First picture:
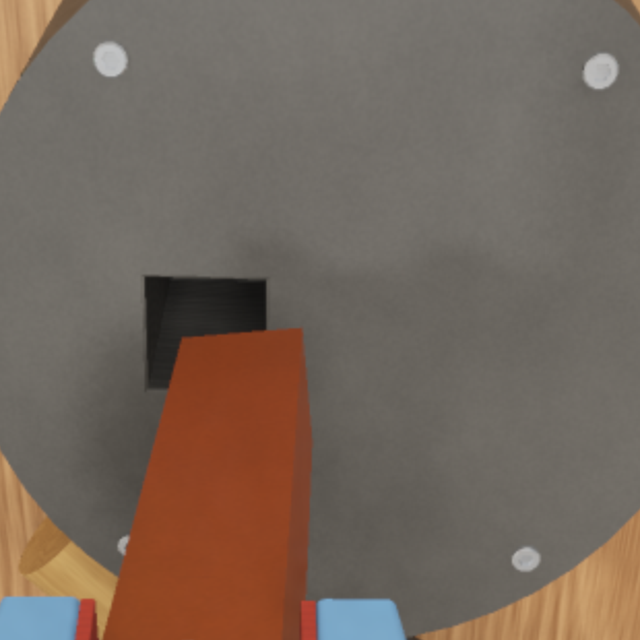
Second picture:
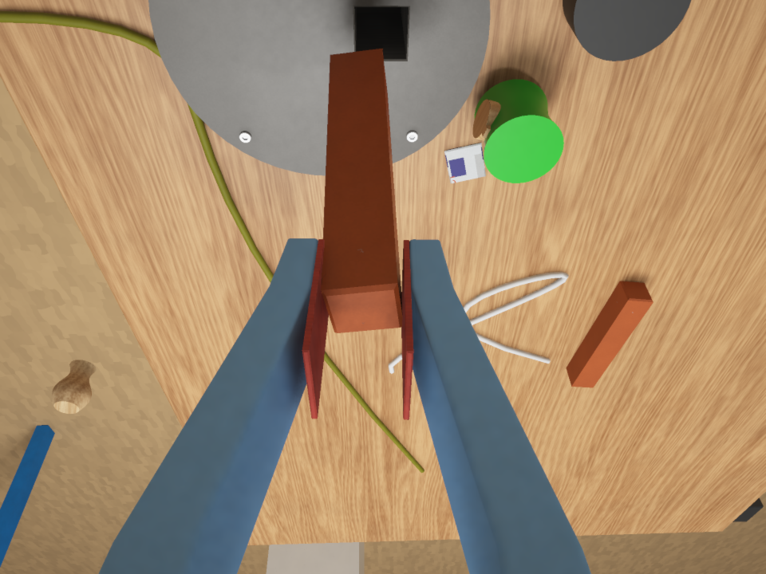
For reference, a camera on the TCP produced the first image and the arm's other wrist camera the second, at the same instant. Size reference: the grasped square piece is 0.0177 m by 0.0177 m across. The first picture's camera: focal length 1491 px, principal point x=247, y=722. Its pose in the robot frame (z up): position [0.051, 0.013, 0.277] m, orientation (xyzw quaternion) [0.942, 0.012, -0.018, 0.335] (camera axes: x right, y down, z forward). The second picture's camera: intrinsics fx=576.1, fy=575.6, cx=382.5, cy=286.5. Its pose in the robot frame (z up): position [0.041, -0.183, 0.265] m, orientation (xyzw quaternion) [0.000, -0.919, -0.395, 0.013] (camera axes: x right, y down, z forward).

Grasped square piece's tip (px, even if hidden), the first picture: x=248, y=388
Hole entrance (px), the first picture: x=205, y=336
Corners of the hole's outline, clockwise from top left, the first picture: x=144, y=277, x=266, y=280, x=264, y=393, x=147, y=390
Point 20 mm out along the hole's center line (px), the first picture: x=197, y=393
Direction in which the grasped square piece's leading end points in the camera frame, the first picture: [0.05, -0.55, 0.83]
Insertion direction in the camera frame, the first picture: [0.04, -0.63, 0.78]
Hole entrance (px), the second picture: x=381, y=34
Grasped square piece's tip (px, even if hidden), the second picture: x=359, y=73
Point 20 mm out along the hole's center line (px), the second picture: x=382, y=58
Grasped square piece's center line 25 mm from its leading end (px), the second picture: x=360, y=117
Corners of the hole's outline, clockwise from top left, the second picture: x=354, y=7, x=408, y=7, x=406, y=60, x=355, y=60
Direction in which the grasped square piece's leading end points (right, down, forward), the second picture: [-0.04, -0.79, 0.61]
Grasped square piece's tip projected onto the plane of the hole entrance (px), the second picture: x=360, y=43
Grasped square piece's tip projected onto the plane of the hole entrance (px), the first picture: x=255, y=319
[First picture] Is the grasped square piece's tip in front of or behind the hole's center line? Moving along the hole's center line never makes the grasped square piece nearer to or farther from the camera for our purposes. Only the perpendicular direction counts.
In front
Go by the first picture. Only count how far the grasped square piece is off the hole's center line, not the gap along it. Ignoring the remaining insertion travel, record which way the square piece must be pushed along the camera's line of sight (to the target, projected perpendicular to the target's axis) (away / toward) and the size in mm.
Away, 4 mm
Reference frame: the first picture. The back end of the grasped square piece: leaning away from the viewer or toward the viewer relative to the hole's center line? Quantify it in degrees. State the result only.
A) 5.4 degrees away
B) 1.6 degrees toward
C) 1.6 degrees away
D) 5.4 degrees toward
D
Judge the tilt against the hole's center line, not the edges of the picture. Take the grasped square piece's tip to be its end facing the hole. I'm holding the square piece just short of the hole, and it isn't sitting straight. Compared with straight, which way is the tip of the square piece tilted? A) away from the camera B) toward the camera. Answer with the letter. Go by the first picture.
A
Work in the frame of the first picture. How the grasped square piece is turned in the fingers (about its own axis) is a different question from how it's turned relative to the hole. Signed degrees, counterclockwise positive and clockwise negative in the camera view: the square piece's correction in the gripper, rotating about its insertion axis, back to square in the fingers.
-6.4°
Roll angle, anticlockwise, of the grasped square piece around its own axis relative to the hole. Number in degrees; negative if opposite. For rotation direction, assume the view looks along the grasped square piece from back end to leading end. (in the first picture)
7.0
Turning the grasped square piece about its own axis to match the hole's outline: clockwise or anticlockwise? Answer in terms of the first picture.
Clockwise
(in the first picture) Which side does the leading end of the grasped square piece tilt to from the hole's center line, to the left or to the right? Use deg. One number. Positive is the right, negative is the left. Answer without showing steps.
1.3
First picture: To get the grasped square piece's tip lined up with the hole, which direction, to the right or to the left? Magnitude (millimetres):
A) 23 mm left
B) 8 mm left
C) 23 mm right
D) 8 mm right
B
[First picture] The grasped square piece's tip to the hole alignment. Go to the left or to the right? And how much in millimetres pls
8 mm left
